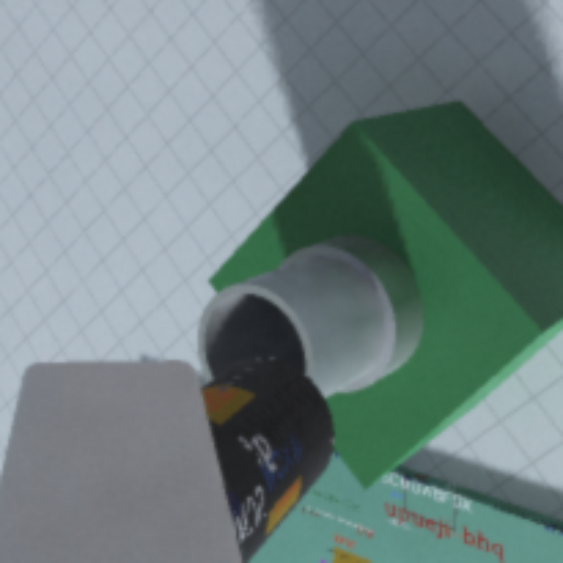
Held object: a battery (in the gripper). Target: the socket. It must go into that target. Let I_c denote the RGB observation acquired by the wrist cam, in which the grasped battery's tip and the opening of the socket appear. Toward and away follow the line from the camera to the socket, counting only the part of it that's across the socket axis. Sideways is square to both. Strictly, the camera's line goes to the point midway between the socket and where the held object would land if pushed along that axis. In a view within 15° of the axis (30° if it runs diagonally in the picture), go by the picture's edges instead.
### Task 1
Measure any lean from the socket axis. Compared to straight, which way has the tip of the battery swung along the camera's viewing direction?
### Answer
Away from the camera
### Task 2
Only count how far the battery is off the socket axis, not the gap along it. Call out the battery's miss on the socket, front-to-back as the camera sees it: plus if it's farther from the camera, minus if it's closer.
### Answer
-14 mm
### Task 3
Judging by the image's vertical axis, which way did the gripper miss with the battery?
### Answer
Down
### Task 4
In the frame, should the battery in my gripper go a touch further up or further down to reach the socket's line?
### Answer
up
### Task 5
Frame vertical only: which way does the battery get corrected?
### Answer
Toward the top
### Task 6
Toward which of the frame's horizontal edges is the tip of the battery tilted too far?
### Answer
Toward the top edge
